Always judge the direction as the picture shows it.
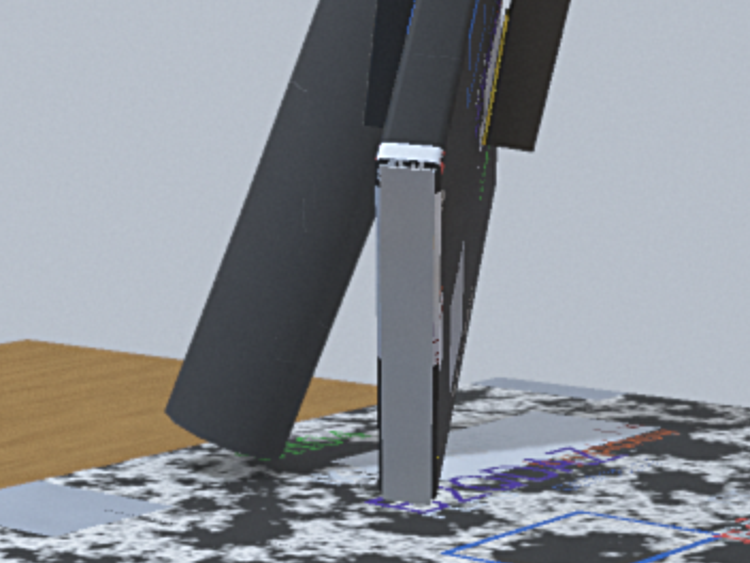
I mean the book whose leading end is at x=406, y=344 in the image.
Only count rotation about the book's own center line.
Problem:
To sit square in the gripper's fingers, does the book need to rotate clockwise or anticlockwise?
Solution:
Clockwise
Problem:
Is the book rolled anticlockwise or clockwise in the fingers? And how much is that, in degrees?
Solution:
Anticlockwise, 7 degrees
